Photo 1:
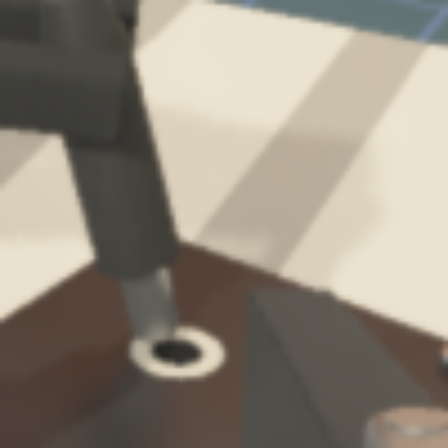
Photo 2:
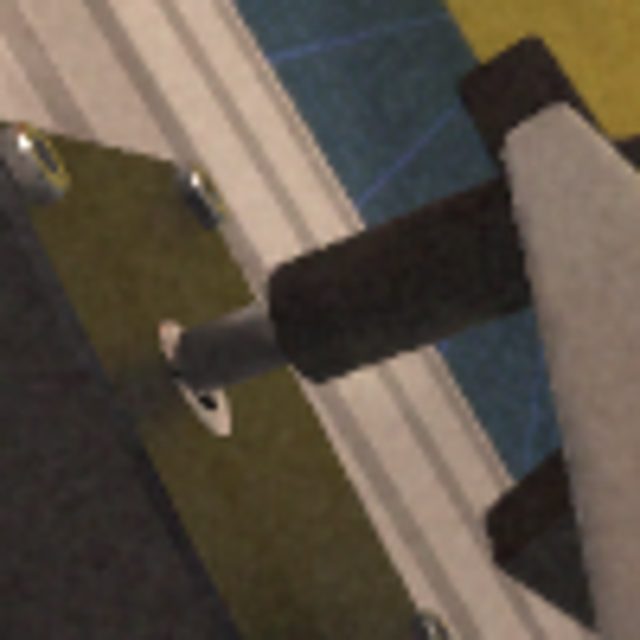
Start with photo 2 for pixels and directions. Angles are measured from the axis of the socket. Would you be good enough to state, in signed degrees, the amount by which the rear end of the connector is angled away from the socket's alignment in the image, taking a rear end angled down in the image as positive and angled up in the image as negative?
+7.5°
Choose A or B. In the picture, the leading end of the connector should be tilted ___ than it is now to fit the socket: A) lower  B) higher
A
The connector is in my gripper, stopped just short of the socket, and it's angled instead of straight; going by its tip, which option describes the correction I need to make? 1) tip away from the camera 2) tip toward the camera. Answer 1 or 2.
2
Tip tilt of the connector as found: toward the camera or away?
As found, the tip is tilted 13.2° away from the camera.
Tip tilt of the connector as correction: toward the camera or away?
As correction, the tip should be tilted 13.2° toward the camera.
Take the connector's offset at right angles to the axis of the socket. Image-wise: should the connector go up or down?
Down
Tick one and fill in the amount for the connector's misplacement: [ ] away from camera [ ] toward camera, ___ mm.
Toward camera, 3.2 mm
